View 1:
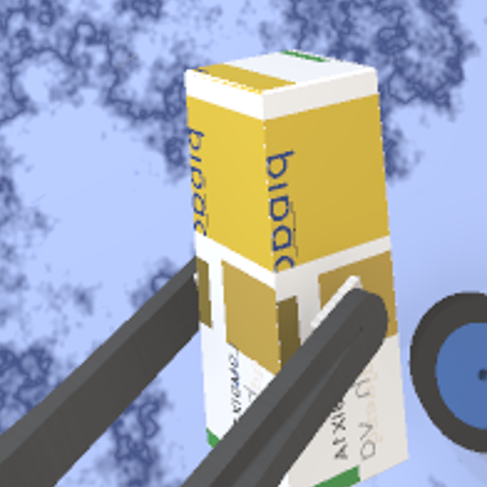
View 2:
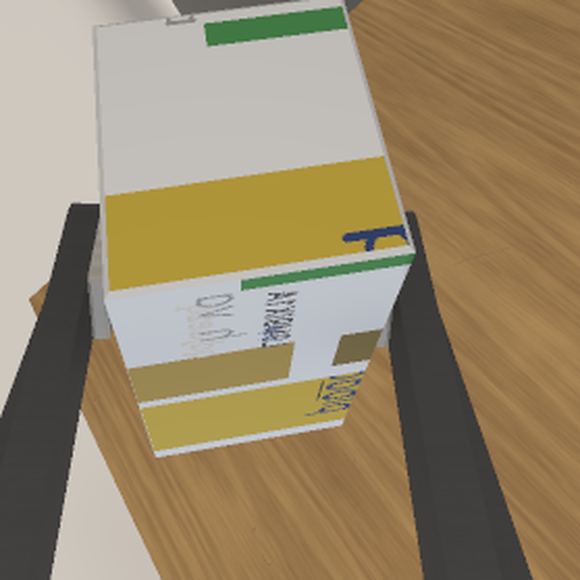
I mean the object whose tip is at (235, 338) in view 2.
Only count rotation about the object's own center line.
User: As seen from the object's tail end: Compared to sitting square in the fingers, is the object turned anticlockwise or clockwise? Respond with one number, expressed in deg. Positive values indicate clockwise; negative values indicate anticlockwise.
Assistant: -10
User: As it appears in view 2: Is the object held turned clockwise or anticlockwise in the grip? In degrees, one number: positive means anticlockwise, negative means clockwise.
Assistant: 10
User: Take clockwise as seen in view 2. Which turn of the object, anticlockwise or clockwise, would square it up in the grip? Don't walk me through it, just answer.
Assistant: Clockwise
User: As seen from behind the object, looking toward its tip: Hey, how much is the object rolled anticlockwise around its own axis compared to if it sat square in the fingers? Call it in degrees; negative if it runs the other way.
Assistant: 10
